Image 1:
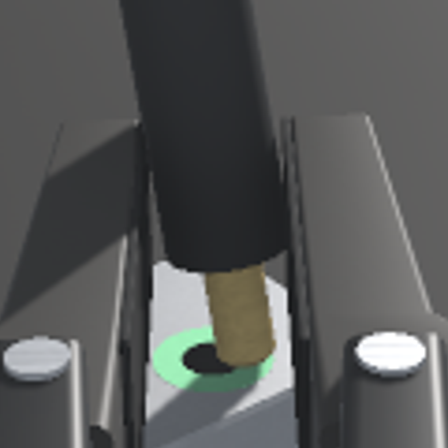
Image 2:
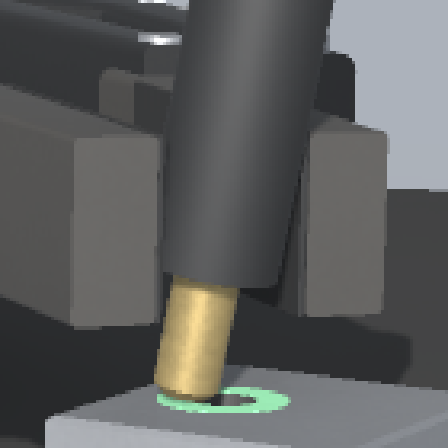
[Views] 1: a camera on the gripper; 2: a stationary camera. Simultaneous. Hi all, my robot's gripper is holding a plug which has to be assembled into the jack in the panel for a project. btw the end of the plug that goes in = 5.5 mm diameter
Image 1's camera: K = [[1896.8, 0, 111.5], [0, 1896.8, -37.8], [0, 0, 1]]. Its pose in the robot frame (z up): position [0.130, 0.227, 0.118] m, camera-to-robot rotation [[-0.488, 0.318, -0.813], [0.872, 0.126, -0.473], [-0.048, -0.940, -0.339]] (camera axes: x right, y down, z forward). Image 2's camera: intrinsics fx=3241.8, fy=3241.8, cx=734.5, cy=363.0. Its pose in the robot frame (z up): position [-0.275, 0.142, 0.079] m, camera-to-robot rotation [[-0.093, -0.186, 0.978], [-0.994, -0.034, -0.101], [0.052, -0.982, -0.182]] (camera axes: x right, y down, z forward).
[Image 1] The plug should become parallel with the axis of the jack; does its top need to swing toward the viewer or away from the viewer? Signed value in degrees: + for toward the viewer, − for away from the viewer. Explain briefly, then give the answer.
If it were straight, the plug would be seen about 58° from end-on
It's seen about 65° from end-on
Its top leans 65 - 58 = 7° away from the viewer, so its tip points toward the viewer
Answer: 7
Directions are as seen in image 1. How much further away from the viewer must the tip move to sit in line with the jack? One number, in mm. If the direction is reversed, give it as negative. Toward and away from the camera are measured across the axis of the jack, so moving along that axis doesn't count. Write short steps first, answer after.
Image 1: tip at [247, 358], jack at [212, 358]
Image 2: tip at [184, 394], jack at [223, 399]
Let g be the gap along the axis, d the offset away from image 1's camera, and s the offset to the right in image 1
s ≈ 3.2 mm
In image 1 it looks 0.0 mm out along the axis: 0.85 g + 0.53 d - 0.01 s = 0.0
In image 2 it looks 0.4 mm out along the axis: 0.98 g - 0.18 d - 0.08 s = 0.4
Solving: g = 0.5 mm, d = -0.8 mm
Answer: 0.8
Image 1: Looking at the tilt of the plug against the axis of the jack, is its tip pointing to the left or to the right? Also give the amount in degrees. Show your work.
Tip at [247, 358]
30 mm back along its center line: [193, 46]
If it were straight, that would be at [239, 55]
The difference has a component of 45.6 px to the left
At about 11.52 px/mm, that's 45.6 / 11.52 = 4.0 mm
Its top leans asin(4.0 / 30) = 8° that way, so its tip points to the right
Answer: 8 degrees right
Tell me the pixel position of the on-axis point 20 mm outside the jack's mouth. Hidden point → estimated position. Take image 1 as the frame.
[206, 162]
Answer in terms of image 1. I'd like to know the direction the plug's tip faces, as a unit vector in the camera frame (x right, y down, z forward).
[0.17, 0.96, 0.22]
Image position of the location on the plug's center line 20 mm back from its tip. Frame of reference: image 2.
[229, 164]
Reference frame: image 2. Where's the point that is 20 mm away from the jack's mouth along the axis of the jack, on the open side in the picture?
[229, 163]
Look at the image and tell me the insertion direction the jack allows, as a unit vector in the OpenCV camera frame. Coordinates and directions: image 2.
[-0.05, 0.98, 0.18]
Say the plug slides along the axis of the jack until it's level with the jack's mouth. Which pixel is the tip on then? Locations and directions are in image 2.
[184, 400]
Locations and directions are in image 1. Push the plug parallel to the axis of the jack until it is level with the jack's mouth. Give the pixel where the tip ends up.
[248, 362]
